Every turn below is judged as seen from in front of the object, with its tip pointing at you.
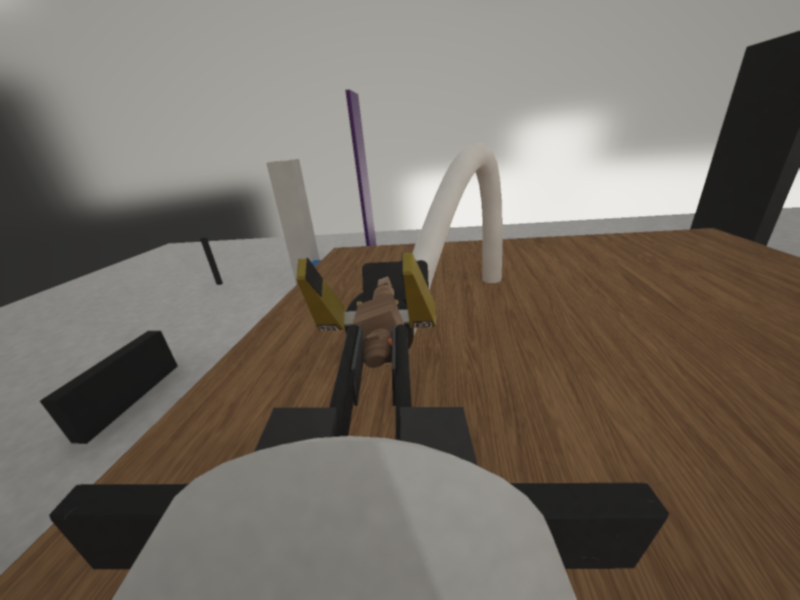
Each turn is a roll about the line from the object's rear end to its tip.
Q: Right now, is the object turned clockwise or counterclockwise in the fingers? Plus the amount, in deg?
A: clockwise, 21°
